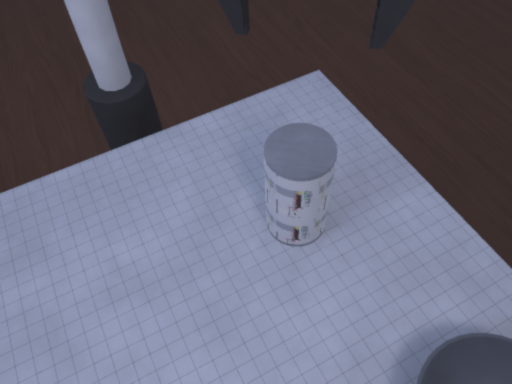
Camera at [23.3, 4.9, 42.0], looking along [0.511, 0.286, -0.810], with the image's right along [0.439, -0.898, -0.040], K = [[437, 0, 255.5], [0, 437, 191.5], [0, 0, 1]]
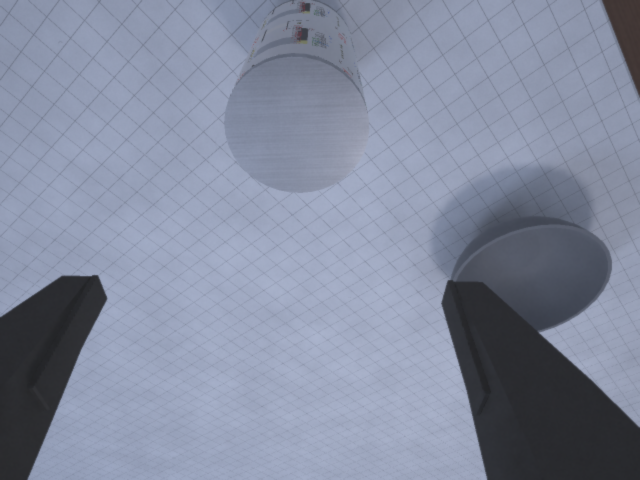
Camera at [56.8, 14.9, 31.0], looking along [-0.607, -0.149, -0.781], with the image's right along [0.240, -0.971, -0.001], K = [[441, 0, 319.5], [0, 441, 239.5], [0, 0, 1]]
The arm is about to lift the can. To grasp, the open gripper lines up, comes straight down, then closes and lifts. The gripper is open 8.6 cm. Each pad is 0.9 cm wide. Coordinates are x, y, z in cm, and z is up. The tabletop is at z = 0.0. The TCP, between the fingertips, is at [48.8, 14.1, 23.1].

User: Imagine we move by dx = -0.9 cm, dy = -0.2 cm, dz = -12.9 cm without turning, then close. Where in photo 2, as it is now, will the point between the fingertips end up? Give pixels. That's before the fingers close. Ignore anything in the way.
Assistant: [295, 116]

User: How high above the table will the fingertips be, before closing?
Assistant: 10.2 cm

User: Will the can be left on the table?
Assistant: No
